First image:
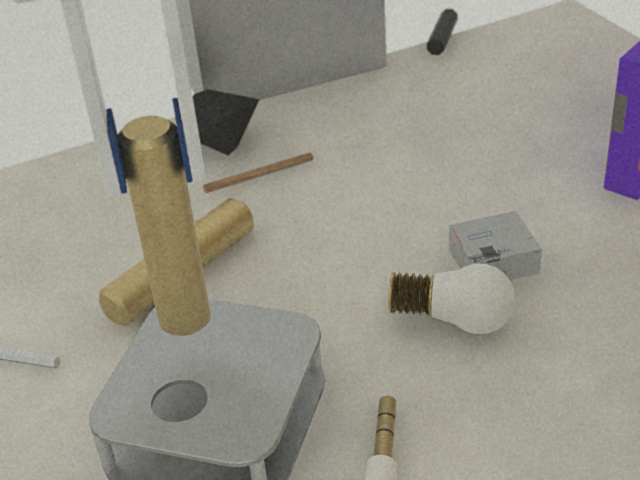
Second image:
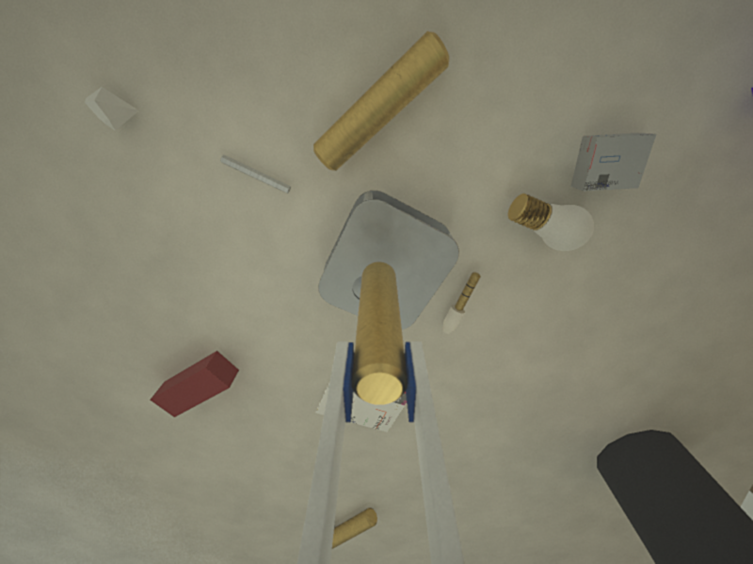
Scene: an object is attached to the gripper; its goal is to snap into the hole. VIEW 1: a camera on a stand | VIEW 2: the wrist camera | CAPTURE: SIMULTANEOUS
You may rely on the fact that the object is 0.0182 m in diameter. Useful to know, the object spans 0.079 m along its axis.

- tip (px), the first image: (185, 321)
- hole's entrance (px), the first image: (179, 400)
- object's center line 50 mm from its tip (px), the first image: (162, 205)
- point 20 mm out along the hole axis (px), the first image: (170, 358)
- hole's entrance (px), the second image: (368, 288)
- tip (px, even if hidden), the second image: (378, 275)
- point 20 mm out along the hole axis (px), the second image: (367, 306)
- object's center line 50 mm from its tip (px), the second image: (379, 332)
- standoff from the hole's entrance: 18 mm
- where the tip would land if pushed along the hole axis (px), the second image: (378, 261)
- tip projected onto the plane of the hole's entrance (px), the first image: (193, 359)
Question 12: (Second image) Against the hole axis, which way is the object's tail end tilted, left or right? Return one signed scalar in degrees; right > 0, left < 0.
0
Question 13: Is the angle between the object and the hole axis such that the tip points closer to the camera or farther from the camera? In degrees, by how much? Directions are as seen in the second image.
0 degrees
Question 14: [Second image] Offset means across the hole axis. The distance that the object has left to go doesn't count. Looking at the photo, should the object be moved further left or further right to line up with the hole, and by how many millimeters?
Further left, 6 mm
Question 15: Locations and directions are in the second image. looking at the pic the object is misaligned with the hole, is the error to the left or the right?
to the right
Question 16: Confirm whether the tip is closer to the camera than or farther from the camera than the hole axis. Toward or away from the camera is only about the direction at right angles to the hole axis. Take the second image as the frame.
closer
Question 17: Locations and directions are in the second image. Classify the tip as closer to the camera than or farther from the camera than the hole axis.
closer
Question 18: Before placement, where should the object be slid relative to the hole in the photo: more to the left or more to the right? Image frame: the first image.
It should be slid more to the left.
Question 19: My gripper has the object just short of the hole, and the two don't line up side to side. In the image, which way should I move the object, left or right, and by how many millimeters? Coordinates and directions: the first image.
Left, 8 mm
